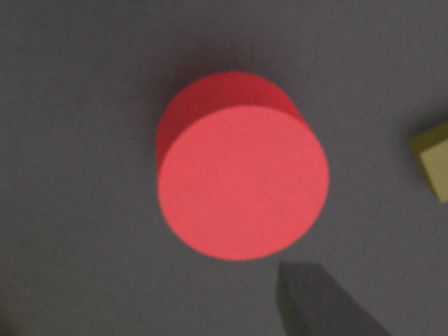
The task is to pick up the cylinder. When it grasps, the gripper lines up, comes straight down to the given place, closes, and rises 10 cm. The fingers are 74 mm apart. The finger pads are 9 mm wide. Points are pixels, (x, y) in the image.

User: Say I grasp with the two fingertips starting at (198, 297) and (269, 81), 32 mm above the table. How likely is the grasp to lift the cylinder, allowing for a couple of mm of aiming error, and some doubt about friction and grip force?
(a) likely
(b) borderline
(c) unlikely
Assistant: a
